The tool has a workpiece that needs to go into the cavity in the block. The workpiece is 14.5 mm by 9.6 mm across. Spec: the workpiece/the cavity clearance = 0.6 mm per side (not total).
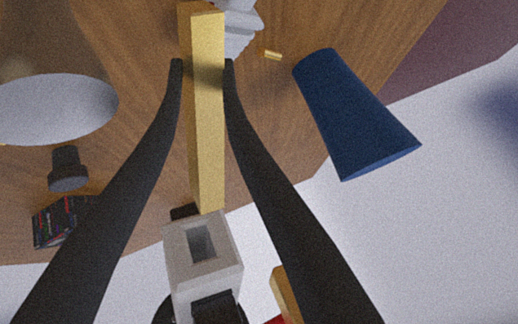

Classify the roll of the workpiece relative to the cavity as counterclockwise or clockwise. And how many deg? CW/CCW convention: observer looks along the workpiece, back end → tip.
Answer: counterclockwise, 3°

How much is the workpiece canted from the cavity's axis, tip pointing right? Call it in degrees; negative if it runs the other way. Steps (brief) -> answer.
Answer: Tip at x=206, y=198
50 mm back along its center line: x=202, y=91
If it were straight, that would be at x=209, y=105
The difference has a component of 7.1 px left
At about 3.12 px/mm, that's 7.1 / 3.12 = 2.3 mm
Its back end leans asin(2.3 / 50) = 3° that way, so its tip points right
Answer: 3

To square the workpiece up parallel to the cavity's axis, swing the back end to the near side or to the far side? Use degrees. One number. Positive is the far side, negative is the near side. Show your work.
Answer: If it were straight, the workpiece would be seen about 33° from end-on
It's seen about 42° from end-on
Its back end leans 42 - 33 = 9° to the far side, so its tip points to the near side
Answer: -9

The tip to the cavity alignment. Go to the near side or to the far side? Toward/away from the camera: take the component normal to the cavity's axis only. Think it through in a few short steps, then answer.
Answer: Tip at x=206, y=198, cavity at x=200, y=240
Gap along the axis ≈ 28.7 mm
Pushed straight in, it lands at x=205, y=234
Its miss has a component of 6.2 px to the far side
Scale that way ≈ 2.17 px/mm
Offset = 6.2 / 2.17 = 2.9 mm
Answer: near side

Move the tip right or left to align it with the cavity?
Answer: left

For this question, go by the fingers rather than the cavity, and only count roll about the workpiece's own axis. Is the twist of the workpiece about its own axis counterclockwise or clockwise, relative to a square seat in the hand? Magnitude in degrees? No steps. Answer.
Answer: counterclockwise, 20°

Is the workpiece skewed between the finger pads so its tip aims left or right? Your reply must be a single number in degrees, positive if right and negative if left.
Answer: 2

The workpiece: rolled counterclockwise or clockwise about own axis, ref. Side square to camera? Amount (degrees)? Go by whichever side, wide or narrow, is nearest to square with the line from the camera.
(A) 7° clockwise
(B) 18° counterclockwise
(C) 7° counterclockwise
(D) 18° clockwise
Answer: B
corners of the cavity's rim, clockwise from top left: x=184, y=228, x=206, y=221, x=217, y=254, x=193, y=262
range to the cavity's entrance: 15.8 cm
